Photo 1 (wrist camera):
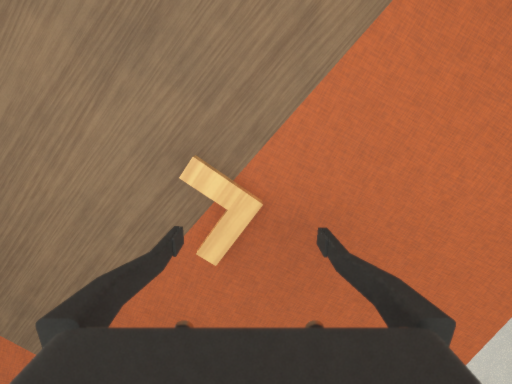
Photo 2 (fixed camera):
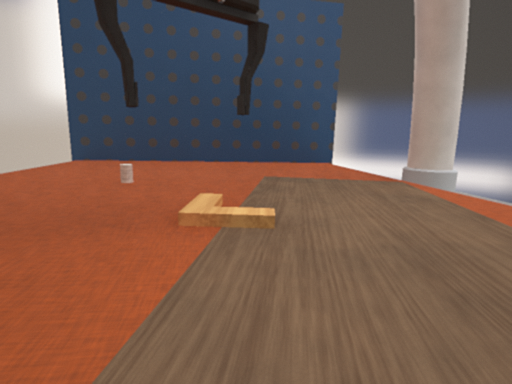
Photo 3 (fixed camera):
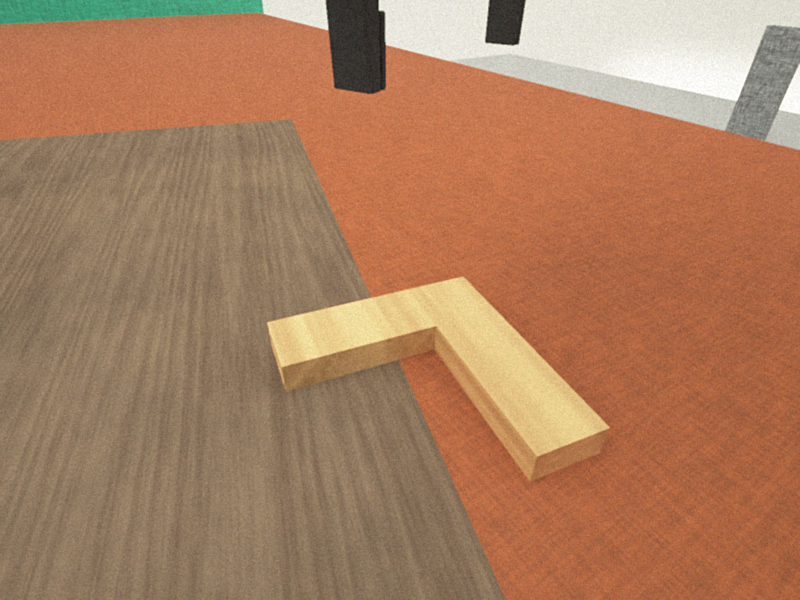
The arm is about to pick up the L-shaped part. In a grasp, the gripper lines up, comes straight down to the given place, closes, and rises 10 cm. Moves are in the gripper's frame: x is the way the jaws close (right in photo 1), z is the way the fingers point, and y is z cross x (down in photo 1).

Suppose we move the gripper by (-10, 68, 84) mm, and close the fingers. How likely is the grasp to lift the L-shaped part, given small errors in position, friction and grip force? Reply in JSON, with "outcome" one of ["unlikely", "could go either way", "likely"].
{"outcome": "unlikely"}

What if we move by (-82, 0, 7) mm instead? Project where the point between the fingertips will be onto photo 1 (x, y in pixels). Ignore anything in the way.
(114, 229)

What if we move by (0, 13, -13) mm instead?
(250, 267)
